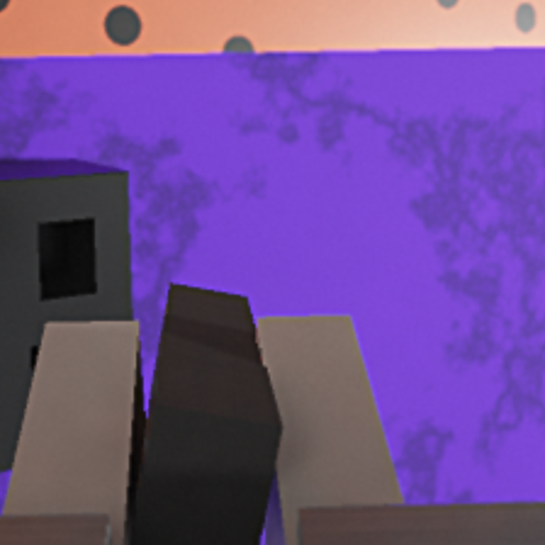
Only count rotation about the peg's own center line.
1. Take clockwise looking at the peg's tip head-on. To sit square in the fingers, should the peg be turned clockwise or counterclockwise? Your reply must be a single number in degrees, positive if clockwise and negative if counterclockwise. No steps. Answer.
12

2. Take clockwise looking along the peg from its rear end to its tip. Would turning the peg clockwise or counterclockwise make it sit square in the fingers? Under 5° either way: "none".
Counterclockwise

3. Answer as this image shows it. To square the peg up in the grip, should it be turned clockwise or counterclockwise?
Counterclockwise

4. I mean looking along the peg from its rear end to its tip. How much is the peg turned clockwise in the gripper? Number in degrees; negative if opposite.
12
